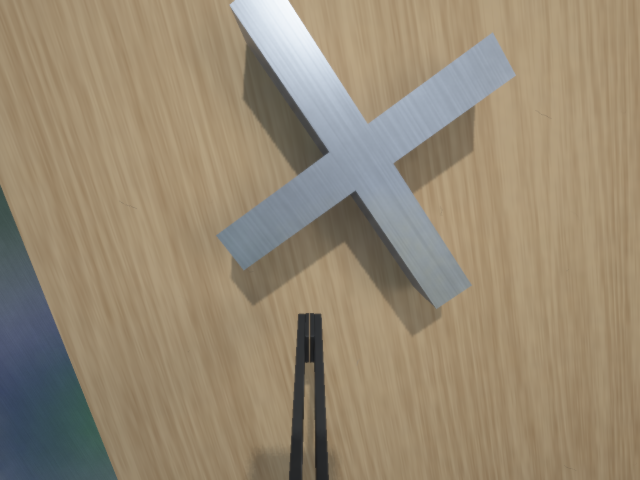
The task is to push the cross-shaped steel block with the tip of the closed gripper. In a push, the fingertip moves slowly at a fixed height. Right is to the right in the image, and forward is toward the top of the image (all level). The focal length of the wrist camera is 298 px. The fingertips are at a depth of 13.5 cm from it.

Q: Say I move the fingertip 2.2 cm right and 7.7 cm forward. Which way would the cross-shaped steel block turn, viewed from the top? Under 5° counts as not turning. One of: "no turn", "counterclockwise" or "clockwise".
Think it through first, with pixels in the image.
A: The push goes from (309, 325) to (362, 150).
In the image, it goes mostly up.
The center of mass is at (356, 161). Projected to the push's height, it's at (359, 158).
The push's line passes through the center of mass.
Pushing up, through the center of mass, slides it with almost no turn.
Answer: no turn
